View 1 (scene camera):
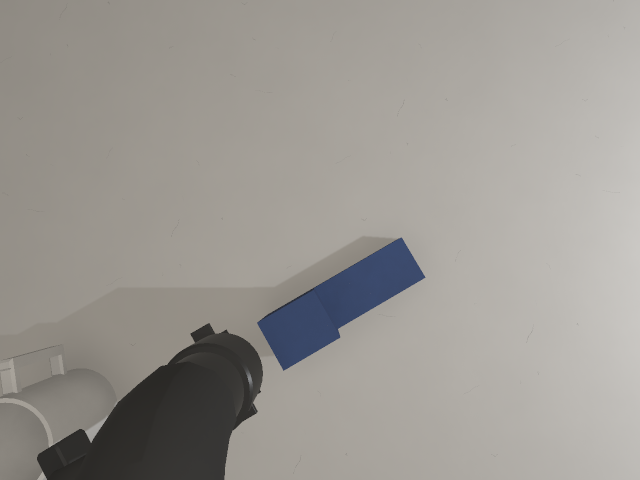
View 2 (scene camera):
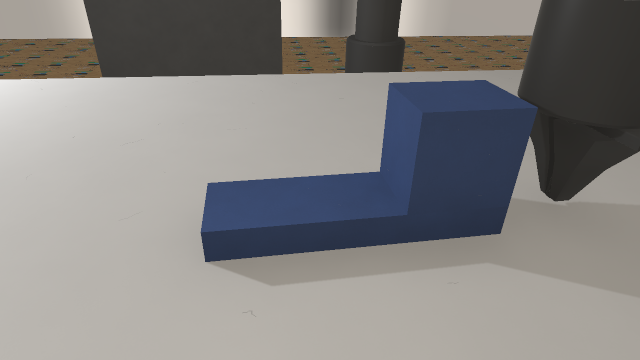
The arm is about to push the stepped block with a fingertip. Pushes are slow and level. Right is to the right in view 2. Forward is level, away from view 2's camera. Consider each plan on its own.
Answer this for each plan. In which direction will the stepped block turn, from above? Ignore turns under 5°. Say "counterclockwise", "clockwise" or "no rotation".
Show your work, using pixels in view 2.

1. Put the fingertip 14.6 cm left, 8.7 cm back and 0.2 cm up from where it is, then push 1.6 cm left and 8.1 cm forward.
Center of mass: [400, 175]
Path: [309, 298] to [285, 194]
Looking along the push, its line passes 6.0 cm left of the center of mass.
Pushing on the left turns it clockwise.
Answer: clockwise

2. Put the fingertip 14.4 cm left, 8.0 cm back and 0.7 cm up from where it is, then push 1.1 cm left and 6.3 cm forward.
Center of mass: [400, 175]
Path: [314, 276] to [296, 196]
Looking along the push, its line passes 5.6 cm left of the center of mass.
Pushing on the left turns it clockwise.
Answer: clockwise

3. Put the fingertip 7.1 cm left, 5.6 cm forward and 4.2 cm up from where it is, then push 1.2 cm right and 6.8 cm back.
Center of mass: [400, 175]
Path: [426, 98] to [478, 138]
Looking along the push, its line passes 4.0 cm left of the center of mass.
Pushing on the left turns it clockwise.
Answer: clockwise
